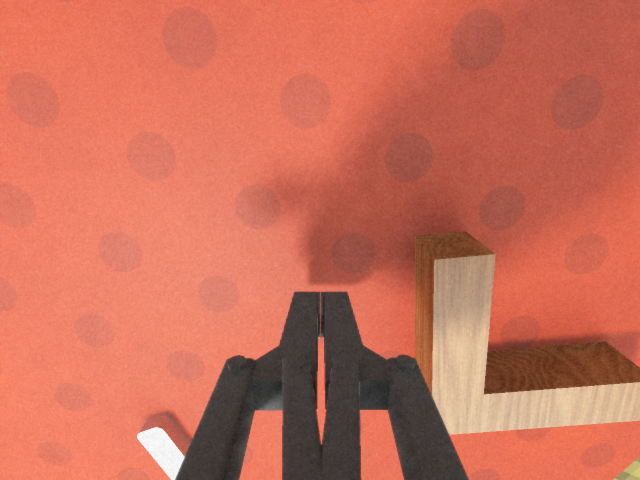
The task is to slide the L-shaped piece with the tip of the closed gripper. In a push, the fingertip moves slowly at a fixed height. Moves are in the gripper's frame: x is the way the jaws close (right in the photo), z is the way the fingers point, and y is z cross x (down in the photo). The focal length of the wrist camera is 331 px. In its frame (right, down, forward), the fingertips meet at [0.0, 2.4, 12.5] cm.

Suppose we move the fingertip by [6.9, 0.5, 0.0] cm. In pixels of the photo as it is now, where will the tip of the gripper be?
[502, 312]

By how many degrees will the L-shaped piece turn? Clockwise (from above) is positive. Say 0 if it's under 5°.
29

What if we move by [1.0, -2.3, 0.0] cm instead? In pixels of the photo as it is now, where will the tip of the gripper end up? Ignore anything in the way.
[349, 246]
